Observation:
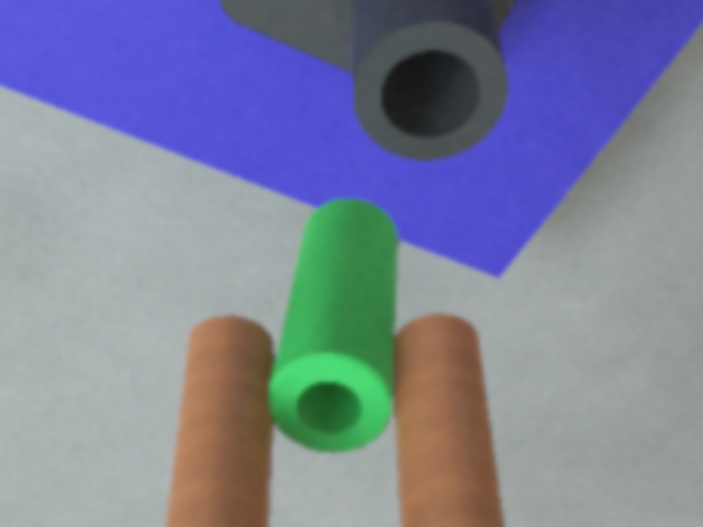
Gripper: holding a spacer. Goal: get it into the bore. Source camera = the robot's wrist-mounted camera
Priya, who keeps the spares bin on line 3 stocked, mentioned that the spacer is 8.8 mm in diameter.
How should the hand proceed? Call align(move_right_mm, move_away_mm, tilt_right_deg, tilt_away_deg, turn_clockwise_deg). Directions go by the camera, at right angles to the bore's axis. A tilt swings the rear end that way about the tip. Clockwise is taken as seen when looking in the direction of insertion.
align(7.9, -8.1, 3, 12, 0)

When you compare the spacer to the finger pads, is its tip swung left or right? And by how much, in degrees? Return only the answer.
4 deg right

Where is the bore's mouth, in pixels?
(430, 95)

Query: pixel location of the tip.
(350, 242)

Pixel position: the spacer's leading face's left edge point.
(302, 243)

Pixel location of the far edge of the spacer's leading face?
(353, 284)

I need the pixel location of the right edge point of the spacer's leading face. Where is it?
(398, 240)

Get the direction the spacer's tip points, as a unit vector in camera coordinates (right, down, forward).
[0.08, -0.57, 0.82]

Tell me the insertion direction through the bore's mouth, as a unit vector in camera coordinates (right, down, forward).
[0.02, -0.72, 0.69]

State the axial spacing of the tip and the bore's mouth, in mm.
10.5

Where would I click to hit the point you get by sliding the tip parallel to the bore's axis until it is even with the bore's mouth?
(350, 174)
